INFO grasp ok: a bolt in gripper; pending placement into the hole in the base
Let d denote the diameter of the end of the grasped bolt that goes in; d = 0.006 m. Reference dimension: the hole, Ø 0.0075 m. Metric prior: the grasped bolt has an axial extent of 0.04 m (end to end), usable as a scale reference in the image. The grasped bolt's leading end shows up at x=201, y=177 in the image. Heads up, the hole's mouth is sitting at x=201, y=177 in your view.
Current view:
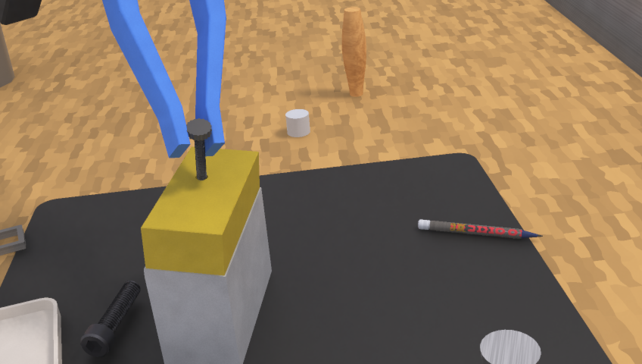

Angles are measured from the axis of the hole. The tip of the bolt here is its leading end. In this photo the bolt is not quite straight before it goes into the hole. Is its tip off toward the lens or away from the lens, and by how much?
Away from the lens, 16.3°

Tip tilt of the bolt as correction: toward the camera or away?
As correction, the tip should be tilted 16.3° toward the camera.

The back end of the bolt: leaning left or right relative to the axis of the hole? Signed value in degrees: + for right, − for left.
0.4

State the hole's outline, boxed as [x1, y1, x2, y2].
[195, 173, 208, 180]

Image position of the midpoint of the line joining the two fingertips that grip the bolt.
x=196, y=150

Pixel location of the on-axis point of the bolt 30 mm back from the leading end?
x=199, y=140

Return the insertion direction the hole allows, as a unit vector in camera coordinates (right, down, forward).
[-0.02, 0.87, 0.49]

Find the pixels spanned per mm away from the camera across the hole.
0.8

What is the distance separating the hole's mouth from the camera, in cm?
44.5 cm

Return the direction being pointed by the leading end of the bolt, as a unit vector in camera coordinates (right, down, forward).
[-0.07, 0.70, 0.71]

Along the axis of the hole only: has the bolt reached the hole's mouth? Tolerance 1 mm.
yes

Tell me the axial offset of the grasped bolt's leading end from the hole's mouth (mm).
0.9 mm

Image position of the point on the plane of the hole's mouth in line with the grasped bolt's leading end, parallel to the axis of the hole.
x=201, y=178

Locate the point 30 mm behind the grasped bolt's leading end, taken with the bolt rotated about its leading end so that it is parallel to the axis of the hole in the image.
x=198, y=131
